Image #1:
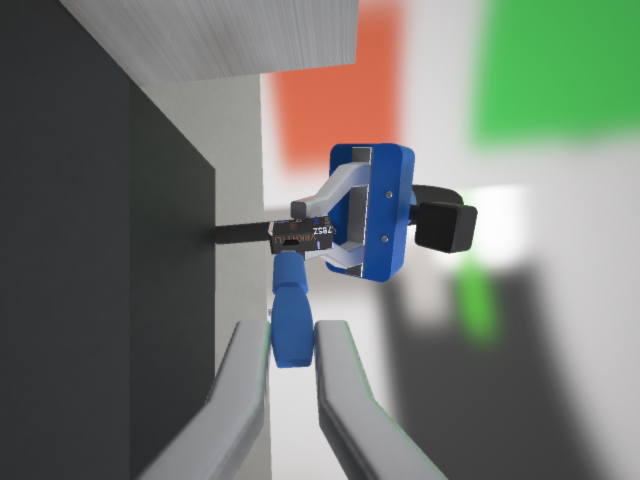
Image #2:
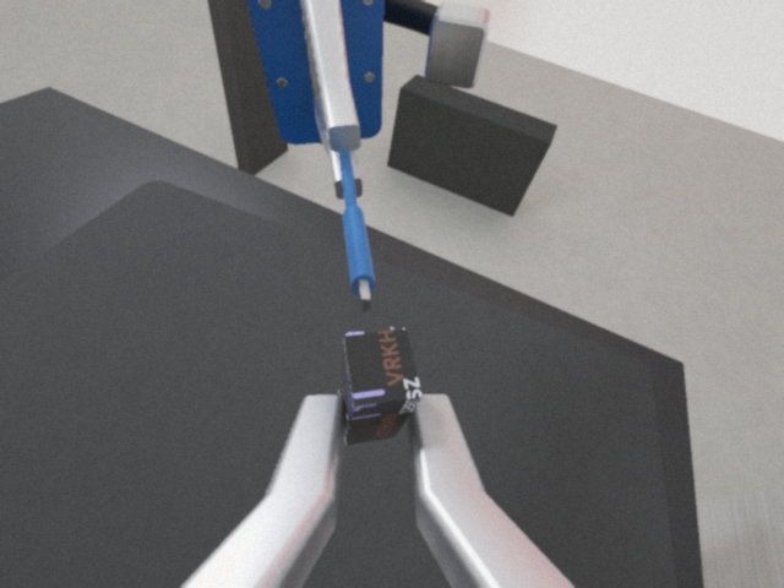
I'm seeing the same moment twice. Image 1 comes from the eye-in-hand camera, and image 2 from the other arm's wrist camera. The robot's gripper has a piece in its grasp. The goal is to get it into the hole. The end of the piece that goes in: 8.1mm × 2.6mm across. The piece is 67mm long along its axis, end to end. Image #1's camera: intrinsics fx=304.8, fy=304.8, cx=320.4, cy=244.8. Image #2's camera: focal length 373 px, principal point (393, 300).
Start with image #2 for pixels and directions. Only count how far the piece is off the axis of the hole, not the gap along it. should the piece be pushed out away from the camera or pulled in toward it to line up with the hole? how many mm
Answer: pulled in toward the camera, 1 mm
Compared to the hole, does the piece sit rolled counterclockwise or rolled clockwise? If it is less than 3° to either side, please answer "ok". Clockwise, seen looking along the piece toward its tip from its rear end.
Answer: clockwise
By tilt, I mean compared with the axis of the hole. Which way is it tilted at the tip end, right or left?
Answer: left
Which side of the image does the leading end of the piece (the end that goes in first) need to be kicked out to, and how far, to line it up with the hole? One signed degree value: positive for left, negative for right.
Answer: -1.9°
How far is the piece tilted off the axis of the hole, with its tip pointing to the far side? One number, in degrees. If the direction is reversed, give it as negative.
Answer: 2.5
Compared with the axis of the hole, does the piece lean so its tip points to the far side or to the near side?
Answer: far side
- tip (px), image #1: (288, 252)
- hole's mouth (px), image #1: (290, 242)
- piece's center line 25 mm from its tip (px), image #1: (289, 280)
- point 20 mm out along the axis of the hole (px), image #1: (290, 260)
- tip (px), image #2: (366, 305)
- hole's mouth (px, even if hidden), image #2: (365, 367)
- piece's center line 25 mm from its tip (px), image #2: (356, 235)
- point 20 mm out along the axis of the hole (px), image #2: (354, 301)
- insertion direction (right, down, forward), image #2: [0.20, 0.84, -0.51]
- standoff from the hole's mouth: 19 mm
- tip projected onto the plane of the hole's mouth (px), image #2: (377, 366)
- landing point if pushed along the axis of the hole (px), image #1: (289, 236)
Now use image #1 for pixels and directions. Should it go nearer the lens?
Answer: No
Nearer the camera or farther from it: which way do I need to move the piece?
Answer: Farther from it.
